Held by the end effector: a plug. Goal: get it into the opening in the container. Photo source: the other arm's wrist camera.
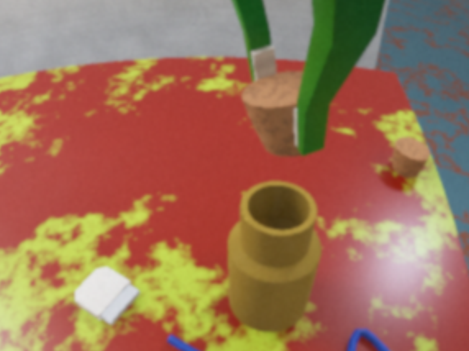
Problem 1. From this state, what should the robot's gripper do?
Tilt the plug's top 15° right and 4° to the near side, pivoting on its bottom. Move the plug 3.8 mm left and 3.7 mm to the far side. Then push it straight in.
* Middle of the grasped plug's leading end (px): (294, 139)
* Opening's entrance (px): (279, 206)
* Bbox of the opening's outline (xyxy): [247, 185, 310, 230]
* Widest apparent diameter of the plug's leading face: 62 px
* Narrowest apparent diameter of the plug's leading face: 32 px
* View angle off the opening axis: 45°
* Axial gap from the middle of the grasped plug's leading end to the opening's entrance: 46.5 mm
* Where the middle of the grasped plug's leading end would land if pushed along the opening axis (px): (285, 212)
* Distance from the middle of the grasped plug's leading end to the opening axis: 5.3 mm
